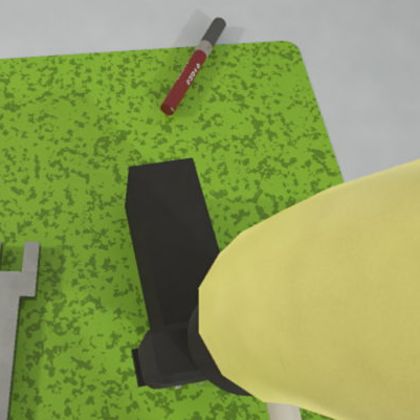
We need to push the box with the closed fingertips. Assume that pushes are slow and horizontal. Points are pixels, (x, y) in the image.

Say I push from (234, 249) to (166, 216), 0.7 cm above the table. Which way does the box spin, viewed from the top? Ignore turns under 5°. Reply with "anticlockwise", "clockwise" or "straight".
anticlockwise

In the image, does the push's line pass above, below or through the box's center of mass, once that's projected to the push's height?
Above it

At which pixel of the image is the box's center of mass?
(173, 256)

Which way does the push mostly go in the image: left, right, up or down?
left
